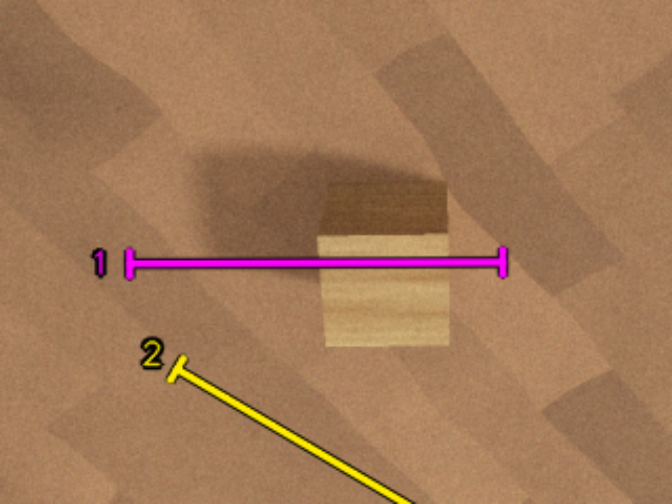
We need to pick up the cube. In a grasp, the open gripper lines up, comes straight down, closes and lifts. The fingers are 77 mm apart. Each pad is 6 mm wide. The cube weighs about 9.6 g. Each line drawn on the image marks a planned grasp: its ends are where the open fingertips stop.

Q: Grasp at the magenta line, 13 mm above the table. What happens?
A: It's held firmly, and lifts cleanly.
